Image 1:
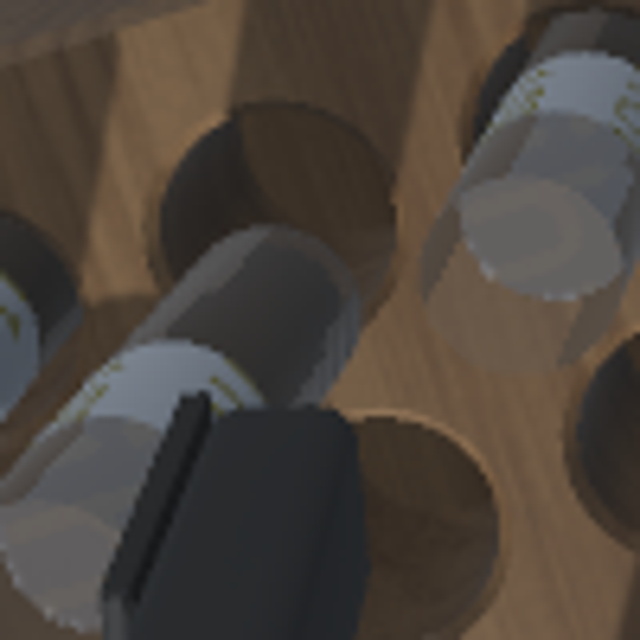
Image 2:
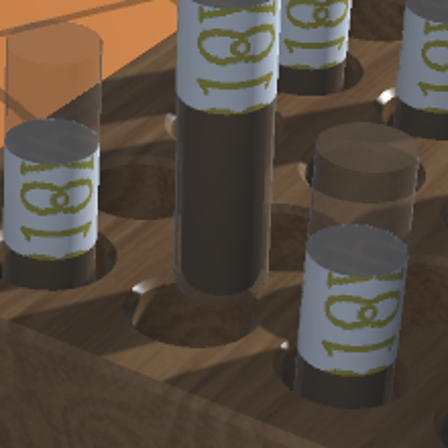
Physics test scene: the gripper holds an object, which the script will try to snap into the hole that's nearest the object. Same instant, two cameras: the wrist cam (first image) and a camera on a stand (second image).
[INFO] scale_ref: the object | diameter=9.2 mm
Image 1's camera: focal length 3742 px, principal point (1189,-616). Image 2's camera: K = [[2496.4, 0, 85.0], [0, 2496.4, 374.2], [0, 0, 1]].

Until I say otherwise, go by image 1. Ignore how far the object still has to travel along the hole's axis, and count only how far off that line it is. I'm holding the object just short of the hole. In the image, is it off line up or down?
down
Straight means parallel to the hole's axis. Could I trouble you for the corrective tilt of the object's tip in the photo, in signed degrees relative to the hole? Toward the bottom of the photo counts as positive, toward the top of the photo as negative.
-3°
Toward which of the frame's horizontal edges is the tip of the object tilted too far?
Toward the bottom edge
